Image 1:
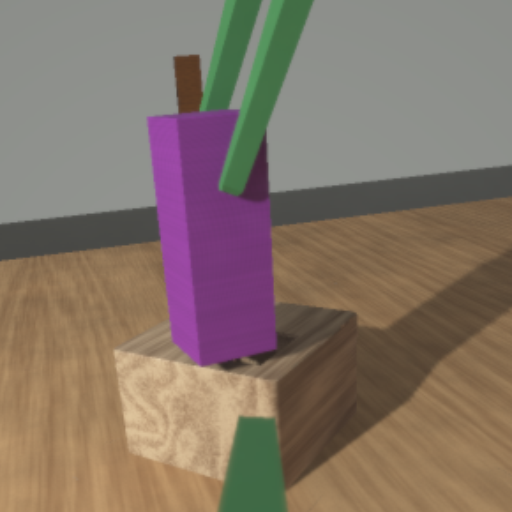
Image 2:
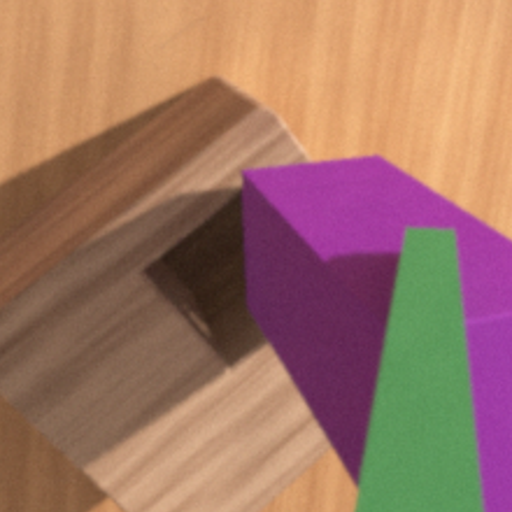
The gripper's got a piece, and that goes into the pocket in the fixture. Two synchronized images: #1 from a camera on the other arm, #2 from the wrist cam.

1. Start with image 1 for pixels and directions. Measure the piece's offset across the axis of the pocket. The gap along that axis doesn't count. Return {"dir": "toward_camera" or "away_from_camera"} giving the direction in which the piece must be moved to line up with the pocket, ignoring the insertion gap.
{"dir": "away_from_camera"}

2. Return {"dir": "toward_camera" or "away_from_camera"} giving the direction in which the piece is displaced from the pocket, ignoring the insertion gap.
{"dir": "toward_camera"}

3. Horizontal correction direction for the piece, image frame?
right

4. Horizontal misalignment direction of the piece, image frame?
left

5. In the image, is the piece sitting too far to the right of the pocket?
No

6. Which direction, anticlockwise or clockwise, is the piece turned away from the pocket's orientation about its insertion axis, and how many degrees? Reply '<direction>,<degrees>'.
clockwise,34

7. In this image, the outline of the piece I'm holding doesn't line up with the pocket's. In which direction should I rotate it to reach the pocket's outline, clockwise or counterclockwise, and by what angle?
Counterclockwise, 34°.

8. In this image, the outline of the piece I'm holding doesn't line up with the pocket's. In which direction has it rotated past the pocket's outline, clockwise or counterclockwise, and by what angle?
Clockwise, 34°.
